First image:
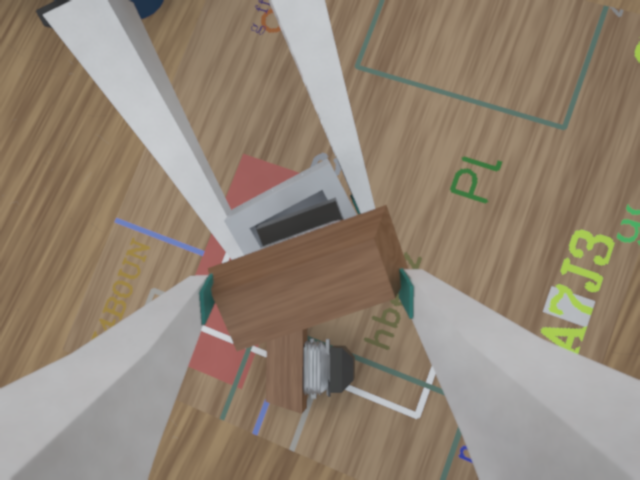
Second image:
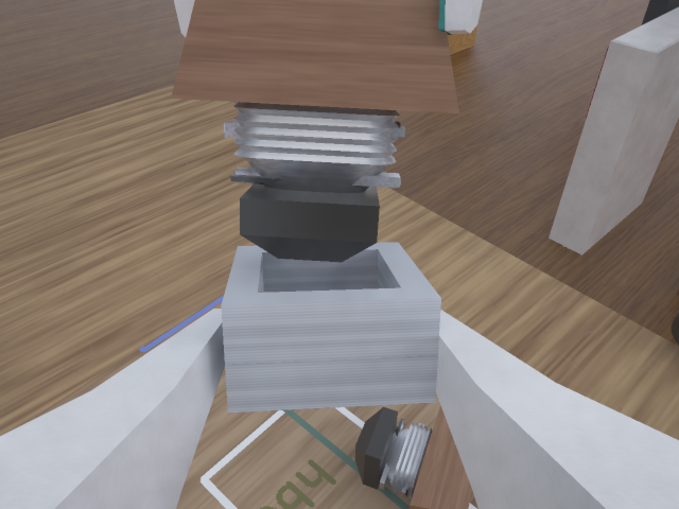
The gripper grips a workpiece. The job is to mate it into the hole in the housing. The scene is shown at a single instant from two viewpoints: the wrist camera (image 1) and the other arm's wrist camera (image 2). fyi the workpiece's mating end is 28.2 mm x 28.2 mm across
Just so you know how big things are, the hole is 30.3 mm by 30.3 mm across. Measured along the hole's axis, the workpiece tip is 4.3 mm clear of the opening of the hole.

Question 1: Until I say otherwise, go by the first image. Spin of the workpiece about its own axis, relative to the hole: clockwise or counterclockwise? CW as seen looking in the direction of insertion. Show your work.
Across its tip, its midline runs from (294, 250) to (330, 237)
Matched to the hole, that would run from (295, 252) to (329, 235)
So it's rolled about 7° clockwise
Answer: clockwise

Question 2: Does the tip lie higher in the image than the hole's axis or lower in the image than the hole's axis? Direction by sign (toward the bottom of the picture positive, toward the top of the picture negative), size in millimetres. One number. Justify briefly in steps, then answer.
Tip at (312, 243), hole at (305, 244)
Gap along the axis ≈ 4.3 mm
Pushed straight in, it lands at (312, 241)
Its miss has a component of 3.5 px toward the top of the picture
Scale that way ≈ 2.63 px/mm
Offset = 3.5 / 2.63 = 1.3 mm
Answer: -1.3

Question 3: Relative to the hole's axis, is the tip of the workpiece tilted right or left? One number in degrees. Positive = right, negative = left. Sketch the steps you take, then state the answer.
Tip at (312, 243)
50 mm back along its center line: (304, 287)
If it were straight, that would be at (315, 288)
The difference has a component of 10.4 px left
At about 3.7 px/mm, that's 10.4 / 3.7 = 2.8 mm
Its back end leans asin(2.8 / 50) = 3° that way, so its tip points right
Answer: 3

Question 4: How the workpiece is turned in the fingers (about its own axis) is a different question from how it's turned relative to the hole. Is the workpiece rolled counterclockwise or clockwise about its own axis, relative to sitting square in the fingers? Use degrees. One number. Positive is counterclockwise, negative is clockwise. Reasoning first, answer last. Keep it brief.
Across its tip, its midline runs from (294, 250) to (330, 237)
Square in the fingers, that would run from (292, 244) to (332, 243)
So it's rolled about 19° counterclockwise
Answer: 19
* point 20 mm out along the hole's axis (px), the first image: (305, 259)
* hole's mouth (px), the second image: (324, 268)
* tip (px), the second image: (312, 250)
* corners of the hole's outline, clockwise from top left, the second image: (262, 252), (377, 249), (401, 287), (257, 292)
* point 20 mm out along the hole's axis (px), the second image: (324, 183)
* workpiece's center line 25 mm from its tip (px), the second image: (316, 142)
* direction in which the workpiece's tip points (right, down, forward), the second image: [-0.05, 0.95, 0.31]
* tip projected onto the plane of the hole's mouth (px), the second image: (312, 268)

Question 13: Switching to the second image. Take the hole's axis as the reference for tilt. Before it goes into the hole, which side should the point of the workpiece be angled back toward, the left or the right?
It should be angled back toward the right.
